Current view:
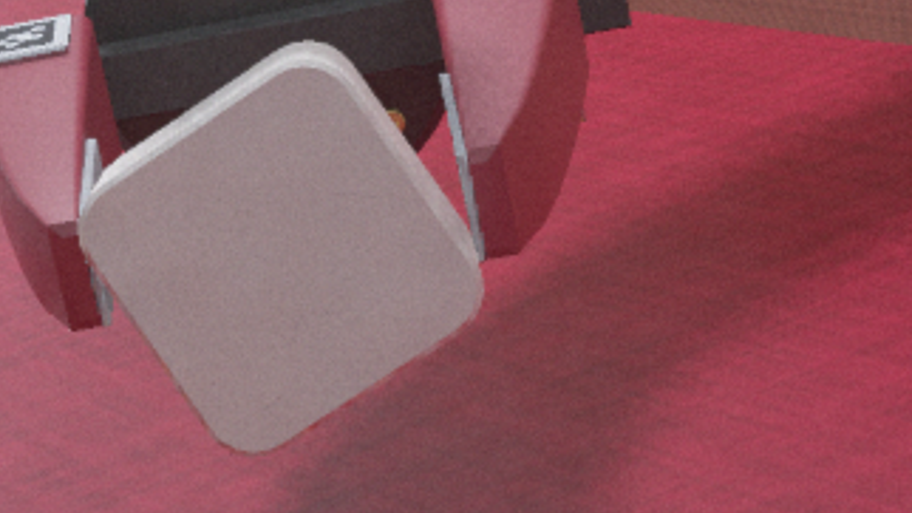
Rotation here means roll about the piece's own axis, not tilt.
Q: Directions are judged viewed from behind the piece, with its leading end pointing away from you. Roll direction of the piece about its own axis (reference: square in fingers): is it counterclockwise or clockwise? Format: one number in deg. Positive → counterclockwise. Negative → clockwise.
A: -24
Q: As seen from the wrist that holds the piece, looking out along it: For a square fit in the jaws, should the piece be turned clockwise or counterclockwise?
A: counterclockwise
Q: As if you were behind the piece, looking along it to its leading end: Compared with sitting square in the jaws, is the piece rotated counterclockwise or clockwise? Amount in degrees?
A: 24° clockwise
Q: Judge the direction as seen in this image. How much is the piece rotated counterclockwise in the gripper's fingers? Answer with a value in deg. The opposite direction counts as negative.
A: 24
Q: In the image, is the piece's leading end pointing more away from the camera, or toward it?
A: toward
